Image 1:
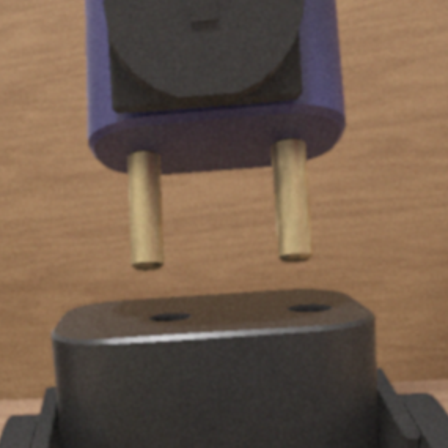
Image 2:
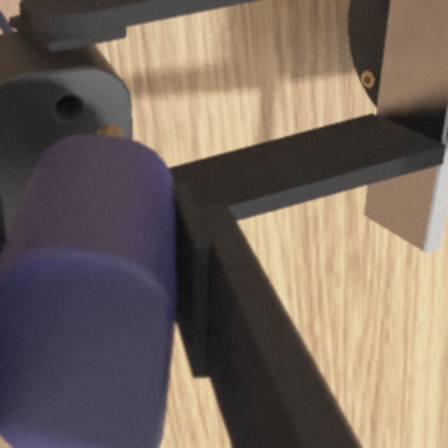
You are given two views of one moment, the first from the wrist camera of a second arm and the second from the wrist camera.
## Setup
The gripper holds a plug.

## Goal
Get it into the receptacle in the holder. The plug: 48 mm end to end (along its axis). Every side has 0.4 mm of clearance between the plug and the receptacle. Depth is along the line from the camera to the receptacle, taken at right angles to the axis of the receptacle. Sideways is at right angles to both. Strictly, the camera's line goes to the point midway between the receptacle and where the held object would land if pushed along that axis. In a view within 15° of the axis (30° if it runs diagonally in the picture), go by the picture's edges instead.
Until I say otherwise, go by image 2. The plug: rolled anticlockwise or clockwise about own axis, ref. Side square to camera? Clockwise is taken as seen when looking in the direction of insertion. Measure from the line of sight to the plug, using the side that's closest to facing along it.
anticlockwise
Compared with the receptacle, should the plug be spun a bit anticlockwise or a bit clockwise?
anticlockwise
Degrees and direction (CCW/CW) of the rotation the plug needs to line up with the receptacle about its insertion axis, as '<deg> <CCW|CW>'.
5 CCW
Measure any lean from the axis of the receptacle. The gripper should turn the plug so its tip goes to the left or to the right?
So the tip goes to the left.
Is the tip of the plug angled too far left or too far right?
Too far right
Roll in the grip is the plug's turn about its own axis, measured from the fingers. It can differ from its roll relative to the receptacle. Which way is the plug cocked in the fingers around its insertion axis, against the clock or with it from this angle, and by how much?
With the clock, 5°
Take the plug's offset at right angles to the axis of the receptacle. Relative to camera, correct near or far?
Near
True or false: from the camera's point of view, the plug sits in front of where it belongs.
False
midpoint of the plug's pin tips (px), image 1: (220, 264)
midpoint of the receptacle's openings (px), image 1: (239, 312)
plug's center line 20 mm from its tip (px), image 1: (213, 117)
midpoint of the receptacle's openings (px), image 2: (72, 155)
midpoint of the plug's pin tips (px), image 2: (107, 182)
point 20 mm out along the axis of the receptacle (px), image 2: (96, 210)
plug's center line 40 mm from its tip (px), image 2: (82, 329)
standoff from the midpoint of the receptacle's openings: 7.4 mm
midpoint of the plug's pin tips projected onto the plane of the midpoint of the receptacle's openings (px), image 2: (98, 163)
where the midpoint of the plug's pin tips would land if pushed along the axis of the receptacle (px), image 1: (223, 320)
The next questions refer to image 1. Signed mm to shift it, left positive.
-2.1 mm
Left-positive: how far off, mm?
2.1 mm
